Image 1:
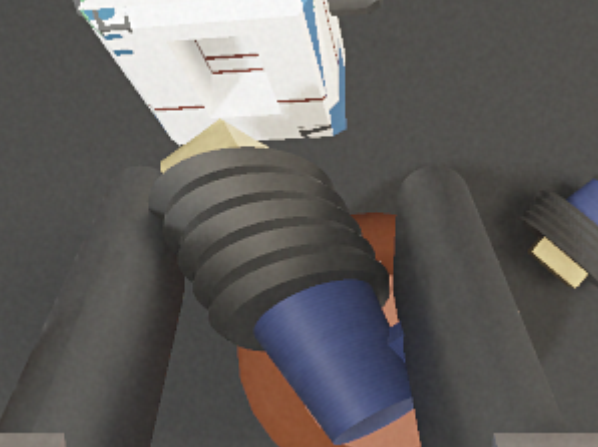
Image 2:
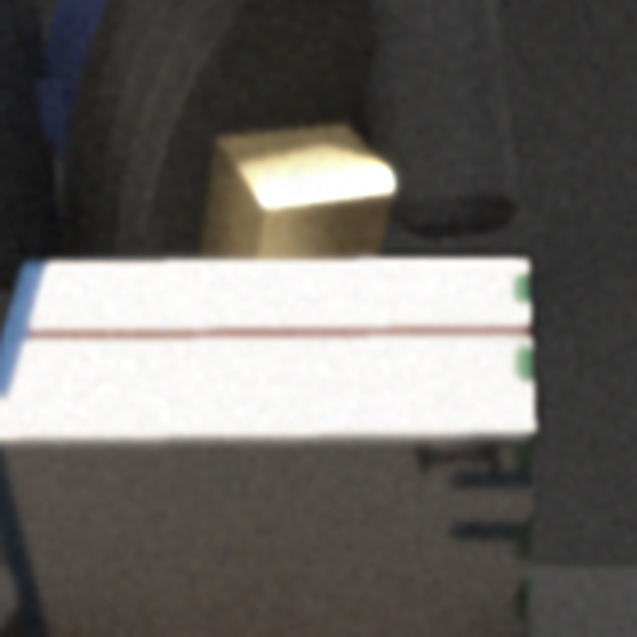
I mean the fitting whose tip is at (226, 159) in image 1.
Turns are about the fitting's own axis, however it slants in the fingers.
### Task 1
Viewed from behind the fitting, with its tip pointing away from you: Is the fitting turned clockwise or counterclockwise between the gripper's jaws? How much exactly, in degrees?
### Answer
counterclockwise, 23°
